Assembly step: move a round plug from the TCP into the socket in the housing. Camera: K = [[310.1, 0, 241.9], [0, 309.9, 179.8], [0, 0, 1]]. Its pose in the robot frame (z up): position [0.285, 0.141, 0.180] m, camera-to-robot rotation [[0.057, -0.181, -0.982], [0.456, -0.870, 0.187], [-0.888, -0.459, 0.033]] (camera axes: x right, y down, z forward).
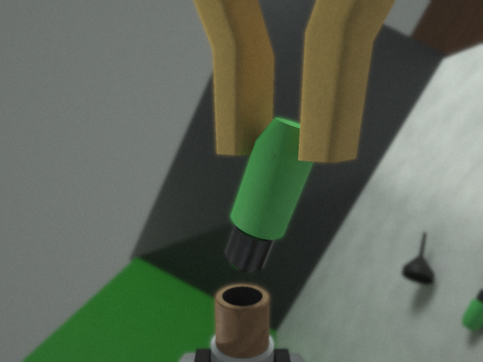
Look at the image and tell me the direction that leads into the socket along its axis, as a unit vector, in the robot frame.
[-0.30, -0.84, -0.45]
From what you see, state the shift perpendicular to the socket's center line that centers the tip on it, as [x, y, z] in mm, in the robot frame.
[-3.0, 0.8, 0.4]
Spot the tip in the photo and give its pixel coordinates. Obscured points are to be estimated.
[242, 262]
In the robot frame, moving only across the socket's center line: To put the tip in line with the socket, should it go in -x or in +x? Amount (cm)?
-x, 0.30 cm
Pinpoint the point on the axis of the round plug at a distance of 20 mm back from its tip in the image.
[264, 205]
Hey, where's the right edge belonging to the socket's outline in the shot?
[262, 295]
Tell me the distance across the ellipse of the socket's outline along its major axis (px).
41 px
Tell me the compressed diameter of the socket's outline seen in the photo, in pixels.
20 px
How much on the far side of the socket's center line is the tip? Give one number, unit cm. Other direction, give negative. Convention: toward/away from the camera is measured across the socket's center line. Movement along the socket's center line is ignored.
-0.32
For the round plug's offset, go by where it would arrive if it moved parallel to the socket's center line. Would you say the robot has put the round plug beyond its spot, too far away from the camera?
No
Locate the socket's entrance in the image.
[242, 295]
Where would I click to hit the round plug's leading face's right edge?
[256, 266]
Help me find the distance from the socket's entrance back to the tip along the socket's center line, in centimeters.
1.21 cm
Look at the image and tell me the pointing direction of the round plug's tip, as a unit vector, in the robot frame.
[-0.49, -0.86, -0.14]
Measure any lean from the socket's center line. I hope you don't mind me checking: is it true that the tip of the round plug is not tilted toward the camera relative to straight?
Yes
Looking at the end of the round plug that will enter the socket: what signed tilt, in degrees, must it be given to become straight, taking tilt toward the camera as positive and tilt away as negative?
13°
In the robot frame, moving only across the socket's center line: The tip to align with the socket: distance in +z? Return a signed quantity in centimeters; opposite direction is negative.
0.04
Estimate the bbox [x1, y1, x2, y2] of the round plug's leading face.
[229, 254, 256, 272]
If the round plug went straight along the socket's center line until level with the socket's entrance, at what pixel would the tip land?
[242, 300]
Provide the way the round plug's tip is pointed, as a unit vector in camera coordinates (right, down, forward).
[-0.30, 0.90, 0.32]
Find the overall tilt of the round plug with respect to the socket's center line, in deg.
22°
